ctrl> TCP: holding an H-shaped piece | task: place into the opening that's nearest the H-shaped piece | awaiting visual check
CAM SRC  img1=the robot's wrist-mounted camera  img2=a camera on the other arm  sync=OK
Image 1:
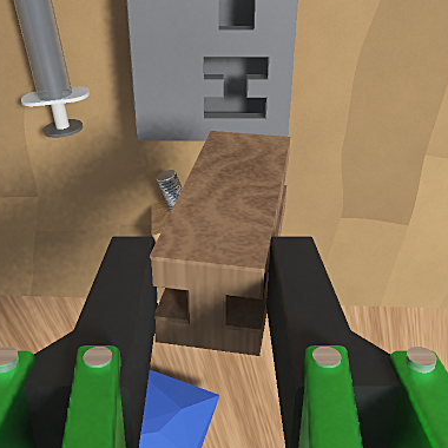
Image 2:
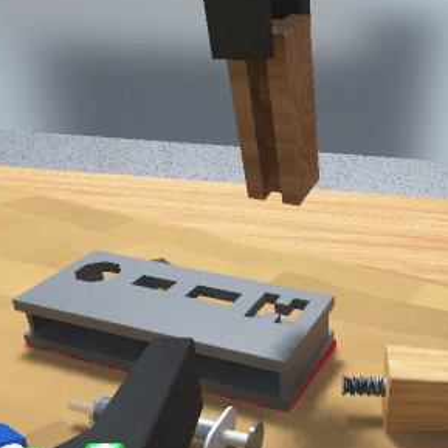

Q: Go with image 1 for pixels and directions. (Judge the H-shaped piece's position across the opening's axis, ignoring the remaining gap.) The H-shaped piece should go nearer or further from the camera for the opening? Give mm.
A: Nearer, 5.3 mm.

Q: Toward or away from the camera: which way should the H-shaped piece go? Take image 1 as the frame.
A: Toward the camera

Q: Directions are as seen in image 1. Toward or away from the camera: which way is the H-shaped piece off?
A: Away from the camera

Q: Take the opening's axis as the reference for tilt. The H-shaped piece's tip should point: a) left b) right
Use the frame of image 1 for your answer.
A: a

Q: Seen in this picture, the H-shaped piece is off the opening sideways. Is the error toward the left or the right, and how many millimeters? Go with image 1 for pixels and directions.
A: Toward the right, 1.9 mm

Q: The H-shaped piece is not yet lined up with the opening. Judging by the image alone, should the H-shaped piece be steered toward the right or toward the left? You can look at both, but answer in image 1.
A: Toward the left
